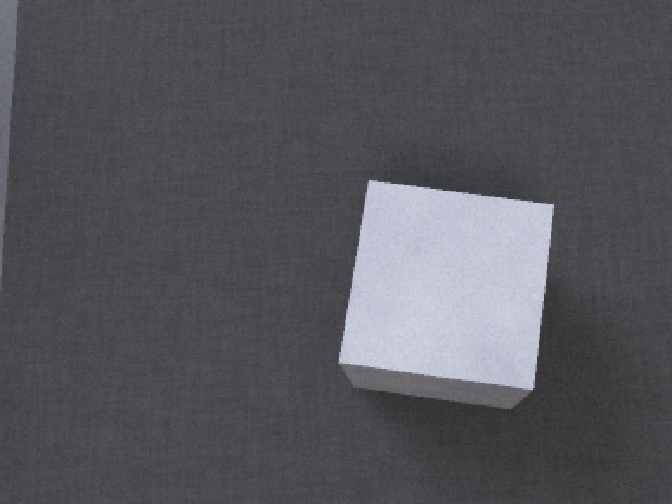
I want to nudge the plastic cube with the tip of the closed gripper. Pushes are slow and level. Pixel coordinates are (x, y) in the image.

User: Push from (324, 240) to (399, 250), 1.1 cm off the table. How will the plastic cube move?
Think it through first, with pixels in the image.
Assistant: In the image, it goes mostly right.
The center of mass is at (445, 303). Projected to the push's height, it's at (443, 315).
The push's line passes above the center of mass.
Pushing right, above the center of mass, turns it clockwise.
Answer: It slides, and turns clockwise by about 10° (seen from above).
